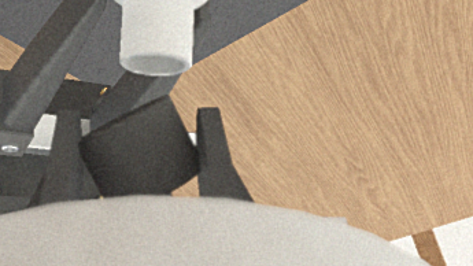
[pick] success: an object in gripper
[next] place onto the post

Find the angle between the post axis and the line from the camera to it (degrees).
72.0
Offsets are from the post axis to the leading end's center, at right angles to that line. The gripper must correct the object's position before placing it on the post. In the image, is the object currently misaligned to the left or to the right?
To the left
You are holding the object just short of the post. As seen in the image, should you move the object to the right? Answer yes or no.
Yes
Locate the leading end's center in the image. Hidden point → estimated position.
(121, 118)
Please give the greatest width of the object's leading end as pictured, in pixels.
107
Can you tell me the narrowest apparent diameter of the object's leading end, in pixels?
6
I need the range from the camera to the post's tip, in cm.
12.5 cm
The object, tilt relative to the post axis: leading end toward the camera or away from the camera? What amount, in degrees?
18.0 deg toward
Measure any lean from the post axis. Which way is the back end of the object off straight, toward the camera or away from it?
Away from the camera, by 18.0°.
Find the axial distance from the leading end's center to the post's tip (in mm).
9.7
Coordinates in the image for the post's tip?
(155, 65)
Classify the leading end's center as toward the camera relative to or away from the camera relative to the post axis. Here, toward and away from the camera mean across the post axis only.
Away
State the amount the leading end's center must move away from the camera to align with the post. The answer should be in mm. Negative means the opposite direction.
-2.2
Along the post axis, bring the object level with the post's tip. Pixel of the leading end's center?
(124, 67)
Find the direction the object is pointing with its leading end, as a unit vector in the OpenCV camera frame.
[-0.45, -0.89, -0.09]
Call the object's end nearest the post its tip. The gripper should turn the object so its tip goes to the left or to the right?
So the tip goes to the right.
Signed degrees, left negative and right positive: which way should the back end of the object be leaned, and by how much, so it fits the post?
-29.9°
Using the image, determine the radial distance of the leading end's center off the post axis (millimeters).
6.2
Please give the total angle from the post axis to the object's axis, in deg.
34.5
